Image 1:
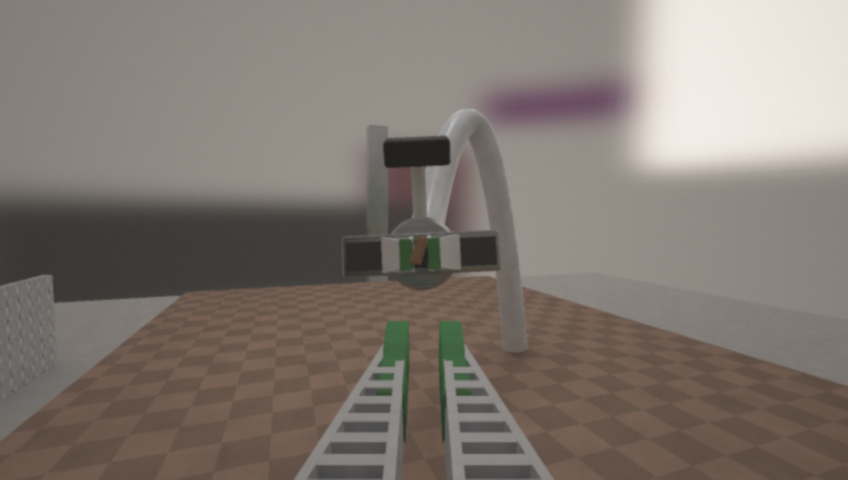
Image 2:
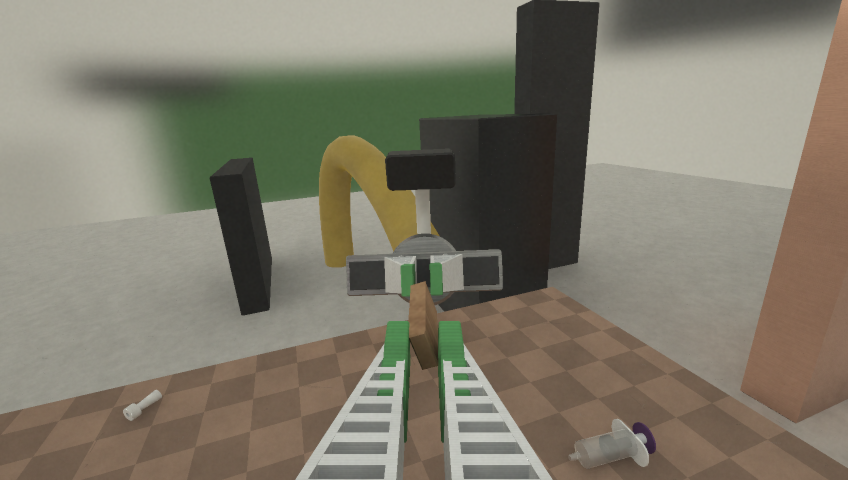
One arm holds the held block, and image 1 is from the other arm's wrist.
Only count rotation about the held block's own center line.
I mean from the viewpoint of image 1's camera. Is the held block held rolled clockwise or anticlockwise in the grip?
Clockwise
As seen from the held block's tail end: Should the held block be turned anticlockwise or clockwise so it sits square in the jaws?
Clockwise
